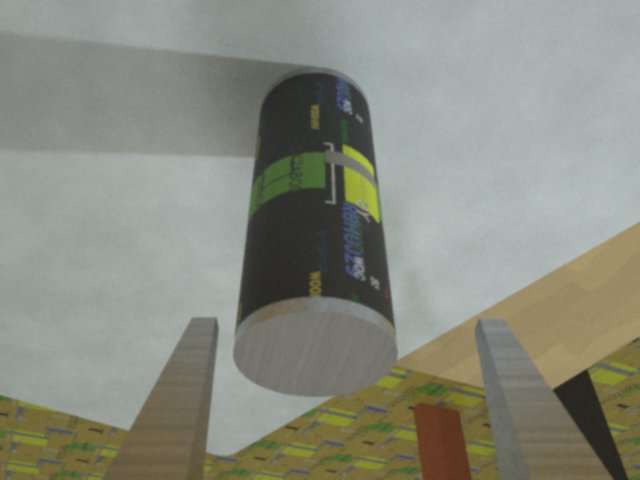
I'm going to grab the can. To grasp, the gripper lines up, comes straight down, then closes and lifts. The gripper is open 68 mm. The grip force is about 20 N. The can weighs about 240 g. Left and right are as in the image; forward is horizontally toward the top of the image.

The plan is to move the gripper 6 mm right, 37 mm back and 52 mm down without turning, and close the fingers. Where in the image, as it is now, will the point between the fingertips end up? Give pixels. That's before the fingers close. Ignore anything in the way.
(355, 263)

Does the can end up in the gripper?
No

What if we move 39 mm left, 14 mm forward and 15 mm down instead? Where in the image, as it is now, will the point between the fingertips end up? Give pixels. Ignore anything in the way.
(197, 247)

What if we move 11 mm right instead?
(389, 322)

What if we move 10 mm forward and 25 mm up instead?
(354, 393)

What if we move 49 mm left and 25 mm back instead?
(177, 372)
